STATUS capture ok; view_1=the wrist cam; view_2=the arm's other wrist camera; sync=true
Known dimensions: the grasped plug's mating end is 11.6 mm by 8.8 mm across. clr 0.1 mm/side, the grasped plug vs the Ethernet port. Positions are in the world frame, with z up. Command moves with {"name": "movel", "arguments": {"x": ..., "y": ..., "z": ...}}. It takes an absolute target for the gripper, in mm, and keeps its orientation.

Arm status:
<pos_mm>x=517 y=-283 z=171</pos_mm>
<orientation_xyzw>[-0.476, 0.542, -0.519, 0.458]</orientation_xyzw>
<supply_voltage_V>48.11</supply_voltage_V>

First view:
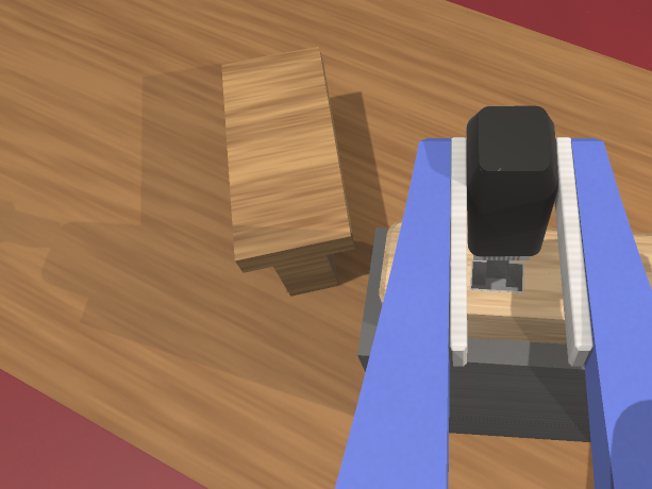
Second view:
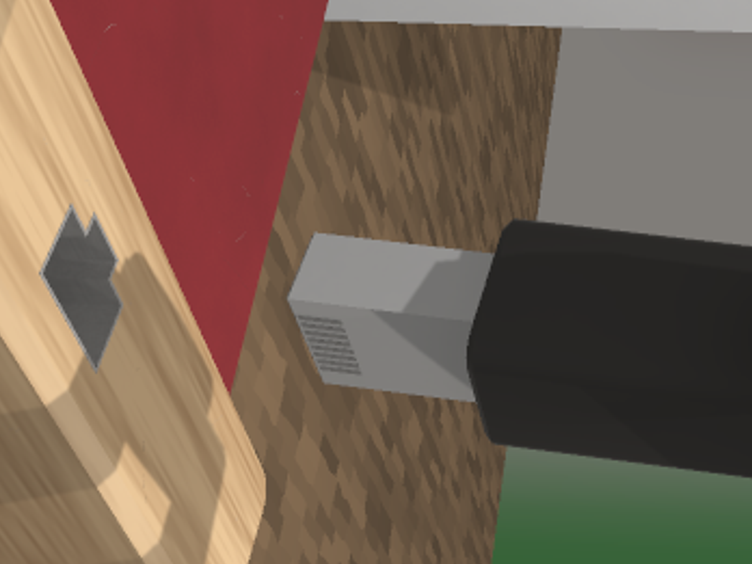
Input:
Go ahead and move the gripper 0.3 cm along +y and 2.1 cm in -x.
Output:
{"name": "movel", "arguments": {"x": 496, "y": -280, "z": 171}}
